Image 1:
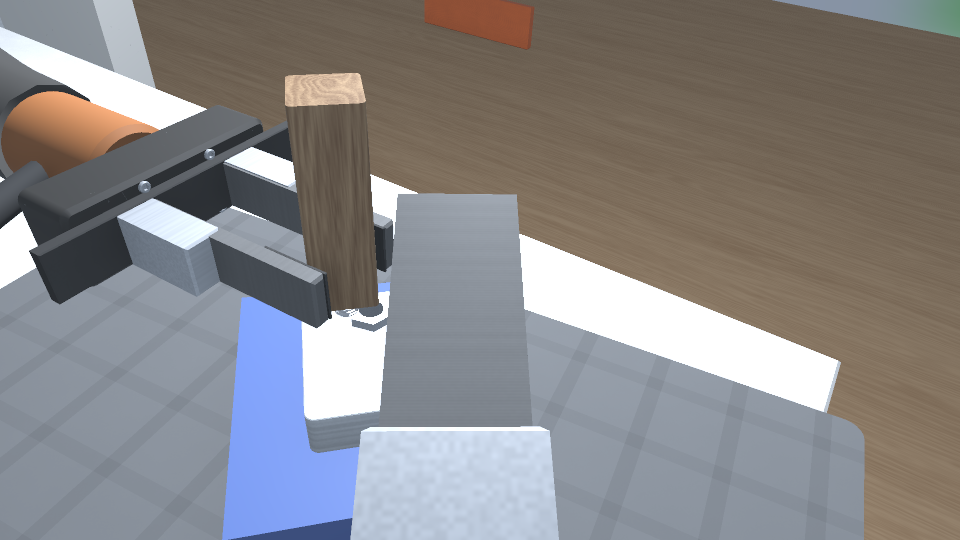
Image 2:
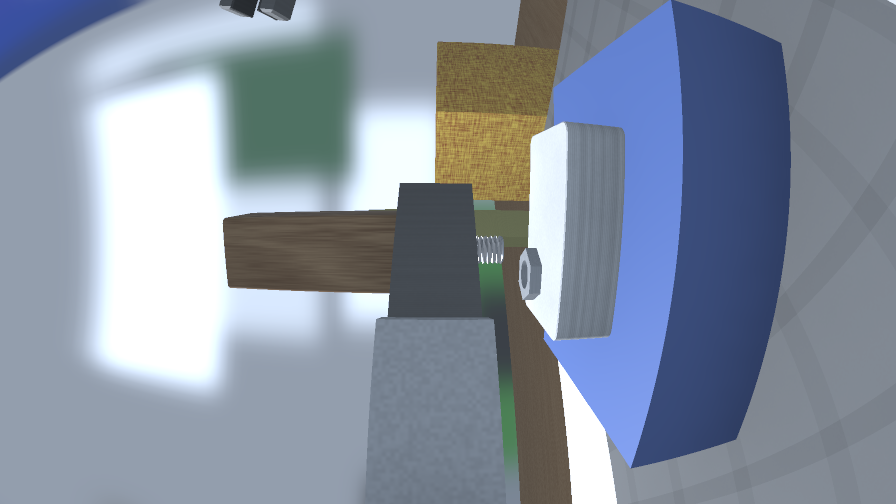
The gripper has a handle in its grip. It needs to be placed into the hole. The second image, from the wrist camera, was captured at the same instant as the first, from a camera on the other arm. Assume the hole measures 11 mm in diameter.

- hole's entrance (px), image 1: [371, 308]
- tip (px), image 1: [346, 309]
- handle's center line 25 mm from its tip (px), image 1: [341, 261]
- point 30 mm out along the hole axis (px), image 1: [367, 254]
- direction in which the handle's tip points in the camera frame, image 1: [-0.05, 0.79, 0.62]
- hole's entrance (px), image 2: [524, 274]
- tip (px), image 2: [501, 249]
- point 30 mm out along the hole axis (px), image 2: [445, 274]
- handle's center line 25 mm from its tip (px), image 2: [429, 249]
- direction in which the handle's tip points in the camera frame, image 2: [1.00, 0.01, 0.04]
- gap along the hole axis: 11.1 mm
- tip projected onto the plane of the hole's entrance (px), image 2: [532, 250]
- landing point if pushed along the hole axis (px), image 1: [348, 329]
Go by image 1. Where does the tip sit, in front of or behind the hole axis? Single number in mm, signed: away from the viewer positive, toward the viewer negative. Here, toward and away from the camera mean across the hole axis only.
-11.6
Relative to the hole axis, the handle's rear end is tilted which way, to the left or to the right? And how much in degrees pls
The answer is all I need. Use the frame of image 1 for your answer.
0 deg
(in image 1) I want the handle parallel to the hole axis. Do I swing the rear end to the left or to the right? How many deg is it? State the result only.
0 deg
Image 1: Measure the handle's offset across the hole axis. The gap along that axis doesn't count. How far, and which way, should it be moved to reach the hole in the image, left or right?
10.3 mm right
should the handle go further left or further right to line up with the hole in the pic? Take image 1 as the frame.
further right
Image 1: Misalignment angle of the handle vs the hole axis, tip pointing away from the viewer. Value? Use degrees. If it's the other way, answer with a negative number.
0
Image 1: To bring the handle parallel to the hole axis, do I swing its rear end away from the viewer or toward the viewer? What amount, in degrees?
0 deg
